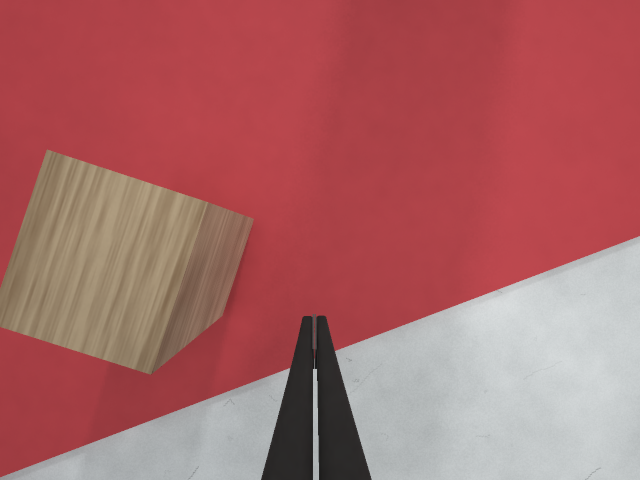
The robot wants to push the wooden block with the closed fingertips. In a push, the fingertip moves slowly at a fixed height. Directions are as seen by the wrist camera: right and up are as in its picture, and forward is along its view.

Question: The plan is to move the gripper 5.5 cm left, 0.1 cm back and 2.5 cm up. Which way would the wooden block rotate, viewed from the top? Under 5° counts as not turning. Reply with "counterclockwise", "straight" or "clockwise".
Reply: straight

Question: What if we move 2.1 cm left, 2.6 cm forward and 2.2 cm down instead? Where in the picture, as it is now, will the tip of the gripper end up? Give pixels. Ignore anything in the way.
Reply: [270, 356]

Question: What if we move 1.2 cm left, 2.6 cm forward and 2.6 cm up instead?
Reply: [288, 254]

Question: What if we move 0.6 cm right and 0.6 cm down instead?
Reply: [329, 339]

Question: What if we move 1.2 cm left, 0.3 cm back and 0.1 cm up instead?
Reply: [283, 323]

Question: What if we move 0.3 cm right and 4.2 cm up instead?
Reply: [321, 214]
